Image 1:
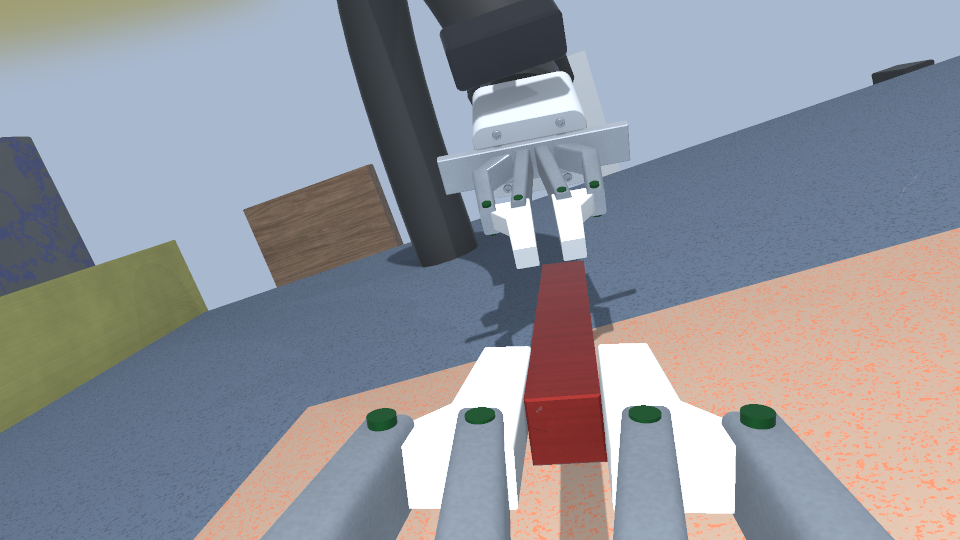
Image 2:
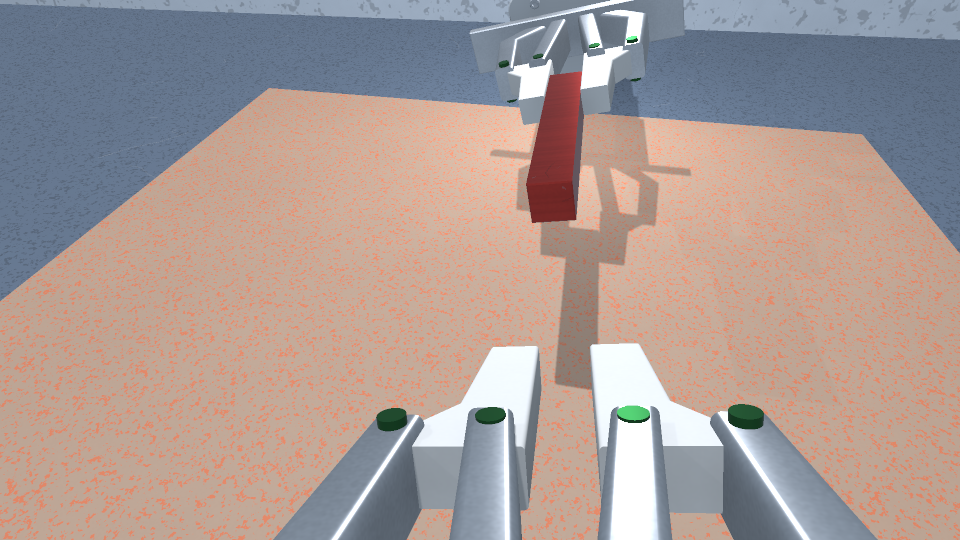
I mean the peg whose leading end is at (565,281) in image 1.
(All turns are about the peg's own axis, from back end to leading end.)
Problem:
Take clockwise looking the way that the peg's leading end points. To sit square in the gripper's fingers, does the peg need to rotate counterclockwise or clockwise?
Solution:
clockwise
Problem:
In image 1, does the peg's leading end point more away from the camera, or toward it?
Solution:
away
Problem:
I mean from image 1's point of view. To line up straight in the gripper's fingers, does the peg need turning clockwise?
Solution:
yes
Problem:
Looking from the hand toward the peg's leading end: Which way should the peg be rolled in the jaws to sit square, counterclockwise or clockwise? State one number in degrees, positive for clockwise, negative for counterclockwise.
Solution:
3
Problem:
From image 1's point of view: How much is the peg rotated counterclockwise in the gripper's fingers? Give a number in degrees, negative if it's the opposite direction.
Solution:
3
